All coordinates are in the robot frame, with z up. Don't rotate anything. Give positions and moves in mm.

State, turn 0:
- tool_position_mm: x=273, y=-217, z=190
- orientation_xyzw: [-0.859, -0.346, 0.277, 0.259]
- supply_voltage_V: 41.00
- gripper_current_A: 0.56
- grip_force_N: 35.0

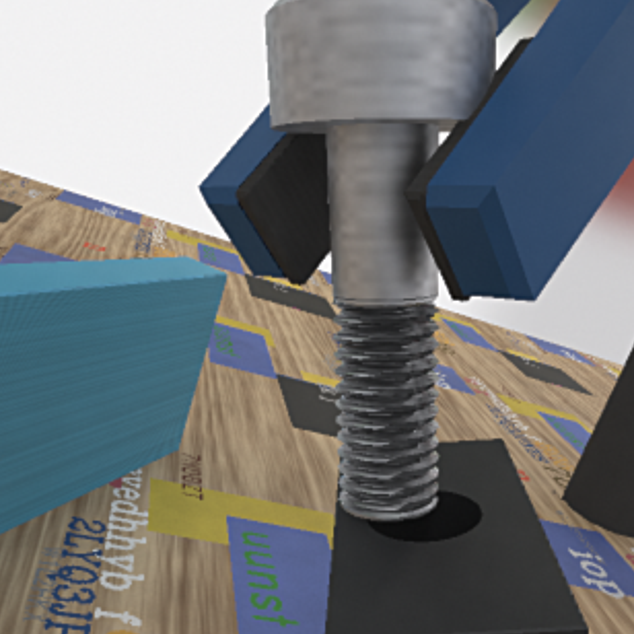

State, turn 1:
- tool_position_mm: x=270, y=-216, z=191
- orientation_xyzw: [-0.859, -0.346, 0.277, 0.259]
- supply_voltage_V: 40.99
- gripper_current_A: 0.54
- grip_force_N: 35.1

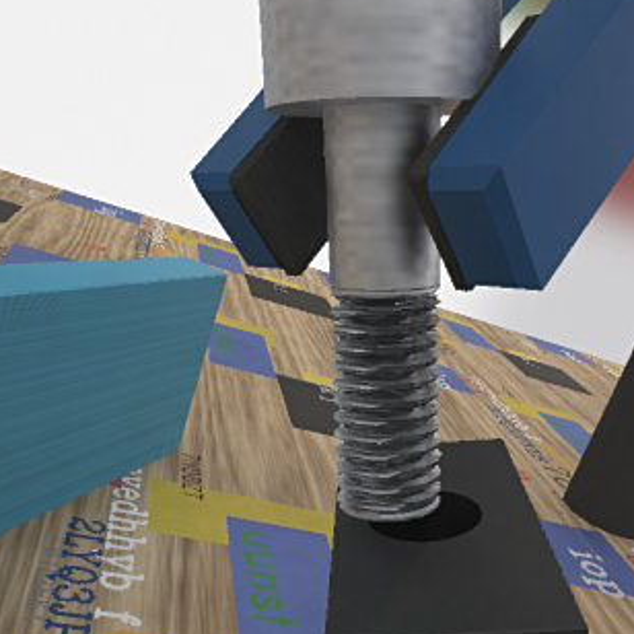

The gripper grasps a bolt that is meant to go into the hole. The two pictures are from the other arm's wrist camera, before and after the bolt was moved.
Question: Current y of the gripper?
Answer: -216

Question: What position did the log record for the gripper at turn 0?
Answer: x=273, y=-217, z=190
